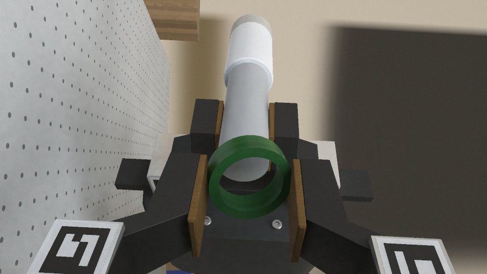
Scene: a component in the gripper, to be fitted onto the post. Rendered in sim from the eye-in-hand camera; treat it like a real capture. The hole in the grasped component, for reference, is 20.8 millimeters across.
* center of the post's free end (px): [242, 163]
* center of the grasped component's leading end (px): [246, 170]
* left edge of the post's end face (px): [216, 162]
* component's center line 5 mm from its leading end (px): [249, 178]
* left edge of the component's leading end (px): [206, 172]
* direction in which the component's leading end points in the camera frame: [-0.17, -0.46, 0.87]
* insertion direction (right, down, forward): [0.05, -0.65, 0.76]
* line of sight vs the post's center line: 45°
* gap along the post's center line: 8.1 mm
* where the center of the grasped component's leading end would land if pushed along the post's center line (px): [247, 153]

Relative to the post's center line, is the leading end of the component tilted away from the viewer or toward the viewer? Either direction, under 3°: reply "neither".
away

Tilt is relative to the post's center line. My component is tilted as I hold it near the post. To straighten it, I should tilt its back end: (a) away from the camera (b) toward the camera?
a

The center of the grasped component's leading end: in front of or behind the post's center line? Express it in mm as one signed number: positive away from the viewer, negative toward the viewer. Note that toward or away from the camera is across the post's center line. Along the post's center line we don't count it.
-5.2

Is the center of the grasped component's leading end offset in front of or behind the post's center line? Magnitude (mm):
5.2 mm in front

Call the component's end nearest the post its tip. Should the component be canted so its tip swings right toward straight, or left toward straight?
Right
